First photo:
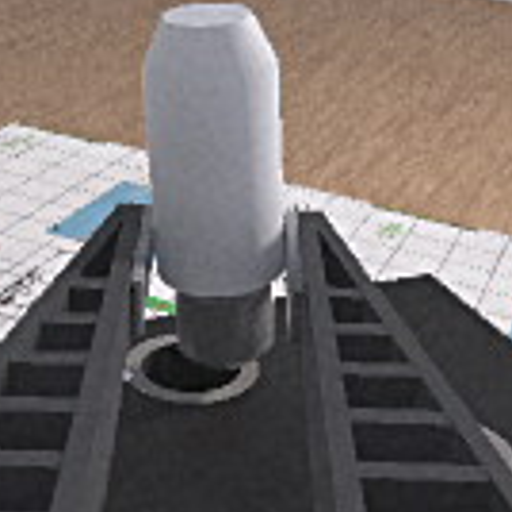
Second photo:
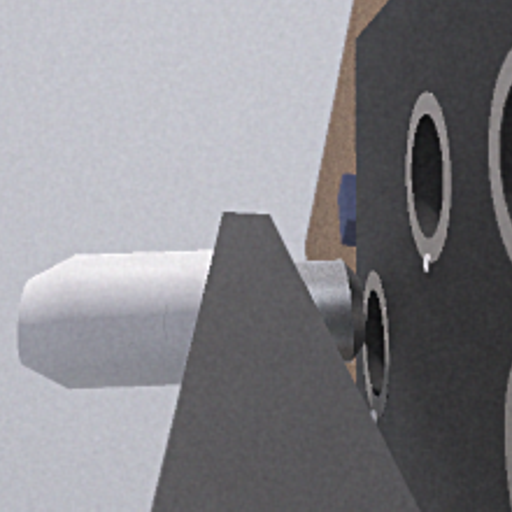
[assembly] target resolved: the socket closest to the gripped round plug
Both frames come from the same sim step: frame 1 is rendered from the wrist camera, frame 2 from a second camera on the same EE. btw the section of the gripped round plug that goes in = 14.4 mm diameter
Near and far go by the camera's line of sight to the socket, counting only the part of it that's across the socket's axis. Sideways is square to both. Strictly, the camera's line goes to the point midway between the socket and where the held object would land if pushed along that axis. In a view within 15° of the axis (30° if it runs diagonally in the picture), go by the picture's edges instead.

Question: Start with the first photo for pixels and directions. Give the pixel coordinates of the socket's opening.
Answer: (190, 366)

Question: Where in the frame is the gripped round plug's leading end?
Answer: (226, 352)

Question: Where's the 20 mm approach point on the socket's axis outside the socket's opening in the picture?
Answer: (194, 244)

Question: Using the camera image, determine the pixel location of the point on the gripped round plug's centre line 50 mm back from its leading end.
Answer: (207, 24)

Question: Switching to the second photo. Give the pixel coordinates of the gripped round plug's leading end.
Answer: (359, 309)

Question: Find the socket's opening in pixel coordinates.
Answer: (374, 341)

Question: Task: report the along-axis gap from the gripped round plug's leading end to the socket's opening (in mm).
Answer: 3 mm

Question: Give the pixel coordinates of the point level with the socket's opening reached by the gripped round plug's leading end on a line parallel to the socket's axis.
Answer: (377, 310)

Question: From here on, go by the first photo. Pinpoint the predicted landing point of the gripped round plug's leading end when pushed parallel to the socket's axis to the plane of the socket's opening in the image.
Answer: (225, 368)

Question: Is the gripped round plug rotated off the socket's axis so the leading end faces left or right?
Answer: Right

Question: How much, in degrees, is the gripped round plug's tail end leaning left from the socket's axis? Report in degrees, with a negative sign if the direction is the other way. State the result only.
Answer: 5

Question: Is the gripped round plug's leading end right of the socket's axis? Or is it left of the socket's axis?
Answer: Right

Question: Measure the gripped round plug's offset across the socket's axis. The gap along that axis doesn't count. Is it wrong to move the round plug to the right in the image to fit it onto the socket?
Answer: Yes

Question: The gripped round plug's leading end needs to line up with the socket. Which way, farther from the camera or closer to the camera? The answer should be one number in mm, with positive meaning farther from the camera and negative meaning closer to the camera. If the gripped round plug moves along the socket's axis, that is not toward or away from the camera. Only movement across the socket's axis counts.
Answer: 0

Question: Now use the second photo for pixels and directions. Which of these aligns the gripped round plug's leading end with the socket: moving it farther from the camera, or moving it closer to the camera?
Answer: Farther
